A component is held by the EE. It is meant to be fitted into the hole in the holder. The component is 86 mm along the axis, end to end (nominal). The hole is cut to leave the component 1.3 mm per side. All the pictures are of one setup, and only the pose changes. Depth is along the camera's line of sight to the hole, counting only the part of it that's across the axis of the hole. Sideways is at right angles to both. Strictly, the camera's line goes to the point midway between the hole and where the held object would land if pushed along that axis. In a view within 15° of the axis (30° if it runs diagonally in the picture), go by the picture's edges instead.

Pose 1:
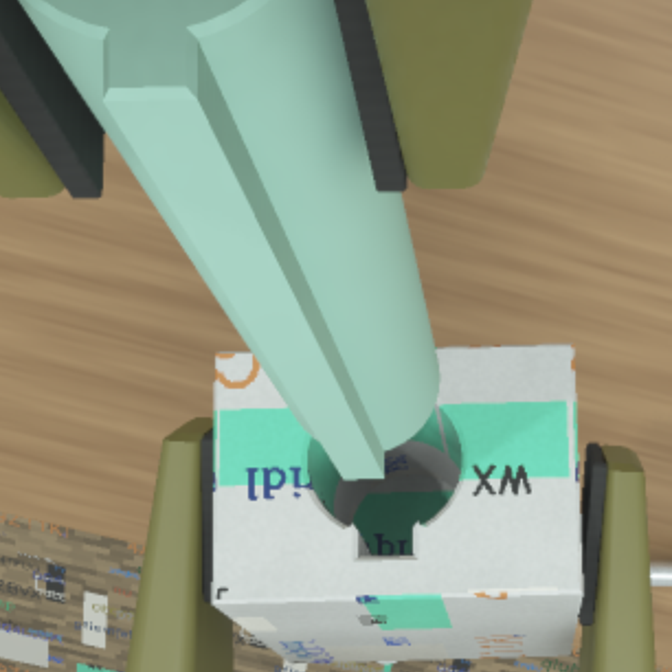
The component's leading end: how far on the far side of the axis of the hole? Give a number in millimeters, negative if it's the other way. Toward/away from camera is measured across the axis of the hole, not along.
3.0
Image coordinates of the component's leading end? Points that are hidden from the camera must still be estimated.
(363, 379)
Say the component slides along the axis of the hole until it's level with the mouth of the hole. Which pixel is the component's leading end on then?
(382, 434)

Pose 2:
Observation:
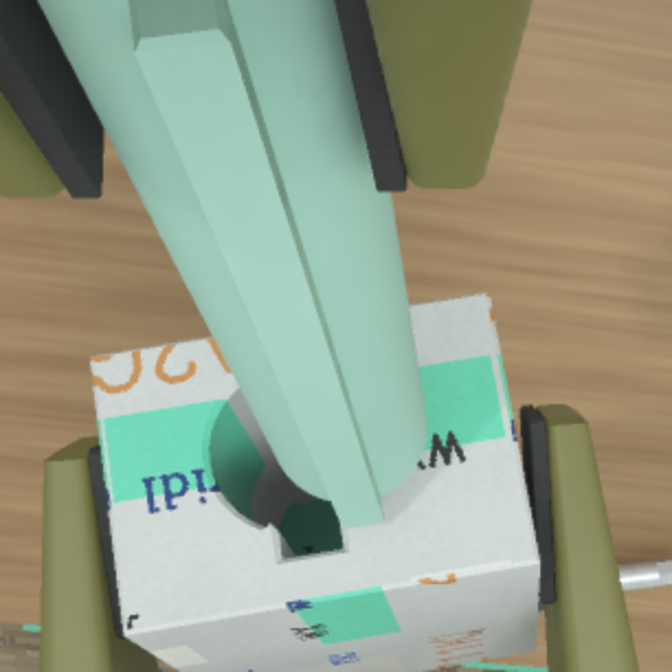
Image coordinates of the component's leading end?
(349, 429)
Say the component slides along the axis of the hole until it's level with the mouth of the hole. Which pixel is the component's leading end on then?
(352, 435)

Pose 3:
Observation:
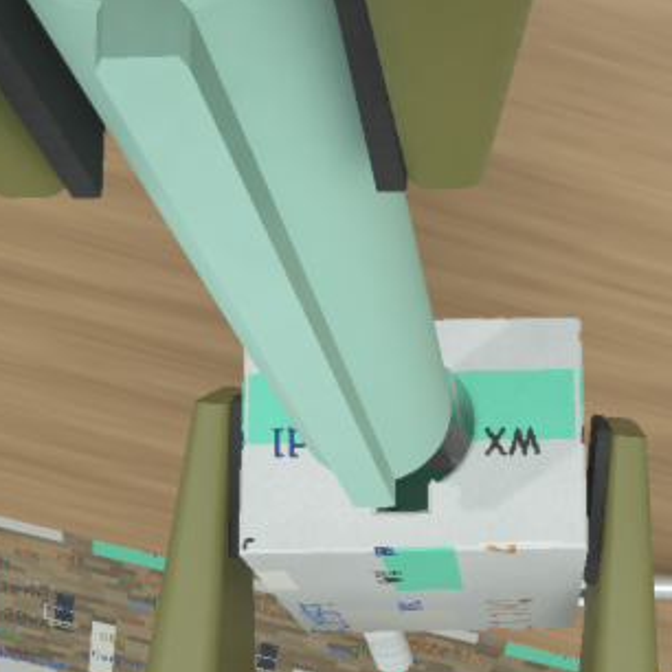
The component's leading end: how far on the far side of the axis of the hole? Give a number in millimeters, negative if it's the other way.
-9.5
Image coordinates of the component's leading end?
(374, 408)
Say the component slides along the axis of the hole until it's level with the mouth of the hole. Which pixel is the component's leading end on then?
(400, 487)

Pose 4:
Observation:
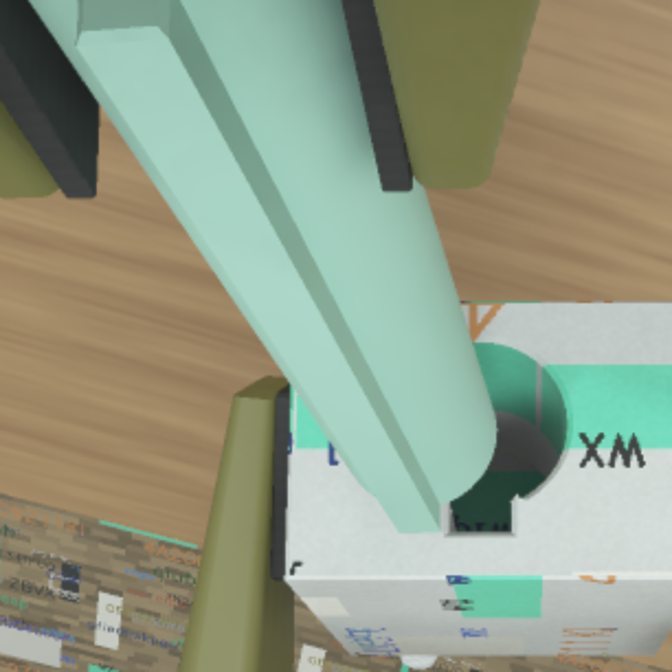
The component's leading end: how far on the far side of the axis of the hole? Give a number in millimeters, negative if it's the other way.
-1.1
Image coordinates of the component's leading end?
(419, 435)
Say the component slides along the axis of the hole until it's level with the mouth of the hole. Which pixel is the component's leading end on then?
(421, 441)

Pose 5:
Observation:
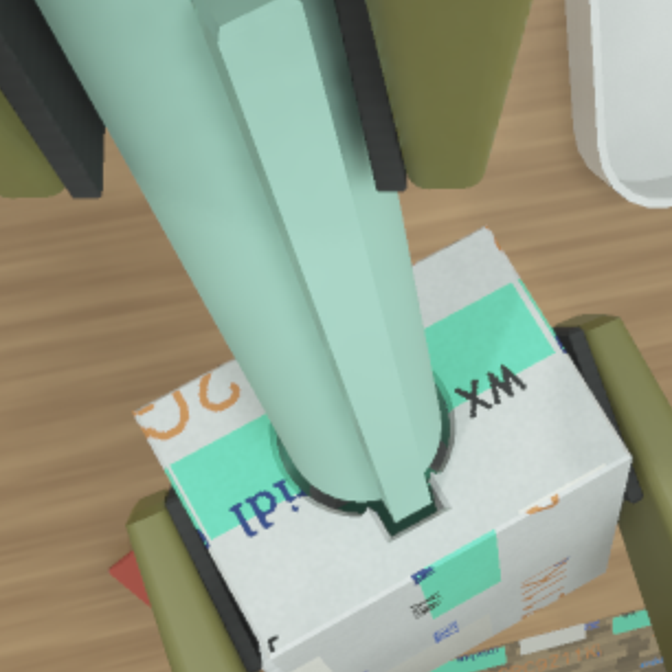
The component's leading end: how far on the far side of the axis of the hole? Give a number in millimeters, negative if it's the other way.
-0.9
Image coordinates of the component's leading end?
(363, 428)
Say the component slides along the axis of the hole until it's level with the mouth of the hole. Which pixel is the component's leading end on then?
(365, 433)

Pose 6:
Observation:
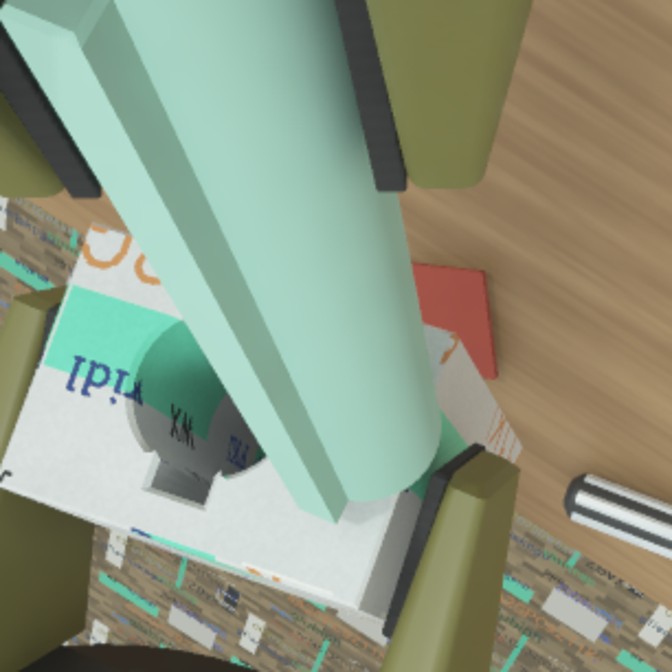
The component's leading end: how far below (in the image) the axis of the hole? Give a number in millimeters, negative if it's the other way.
5.4
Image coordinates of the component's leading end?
(363, 428)
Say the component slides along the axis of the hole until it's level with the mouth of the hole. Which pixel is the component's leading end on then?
(367, 431)

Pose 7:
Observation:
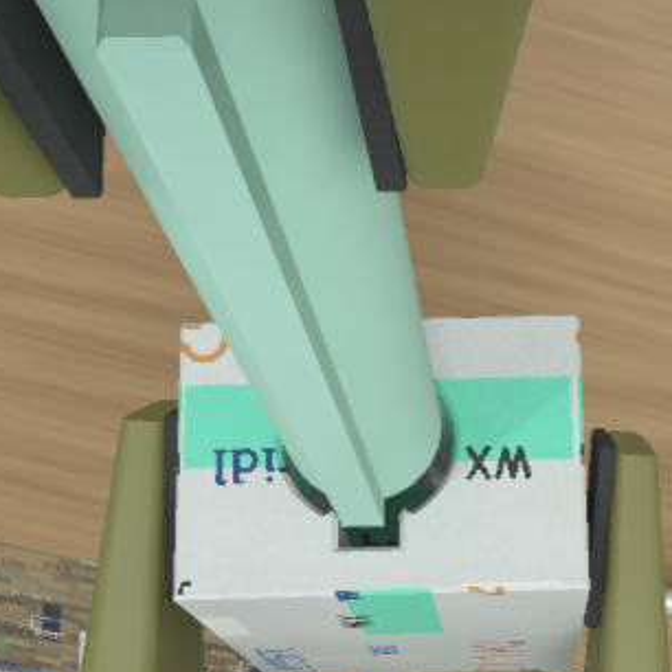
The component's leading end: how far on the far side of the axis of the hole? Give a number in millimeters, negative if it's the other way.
0.0
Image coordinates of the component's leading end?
(363, 428)
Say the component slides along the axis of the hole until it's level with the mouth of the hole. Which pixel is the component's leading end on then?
(367, 438)

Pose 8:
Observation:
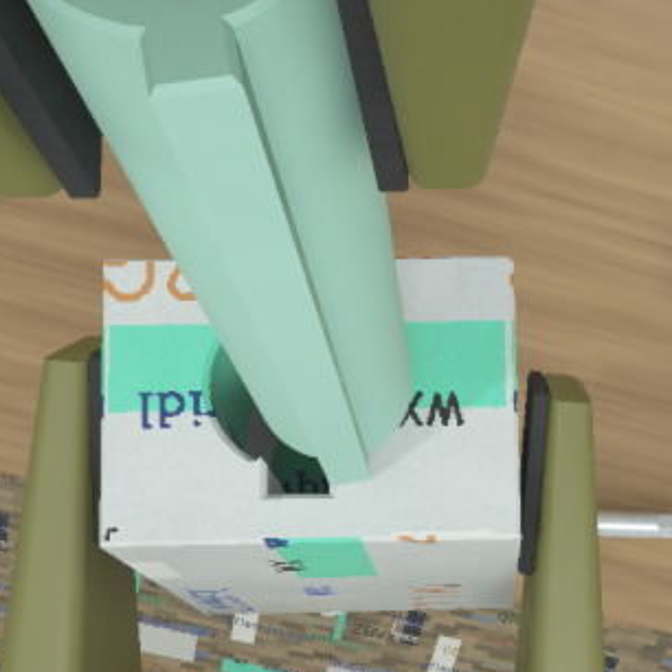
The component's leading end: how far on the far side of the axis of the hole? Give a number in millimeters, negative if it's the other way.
-2.0
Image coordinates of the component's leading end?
(334, 384)
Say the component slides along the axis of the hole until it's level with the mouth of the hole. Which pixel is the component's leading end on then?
(334, 385)
